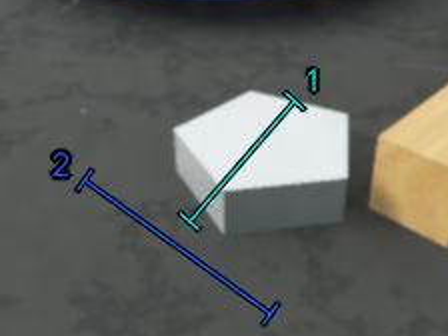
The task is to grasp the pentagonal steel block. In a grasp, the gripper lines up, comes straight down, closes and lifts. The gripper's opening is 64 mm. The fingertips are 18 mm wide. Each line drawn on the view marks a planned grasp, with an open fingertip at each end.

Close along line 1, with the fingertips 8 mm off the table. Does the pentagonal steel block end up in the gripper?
Yes.
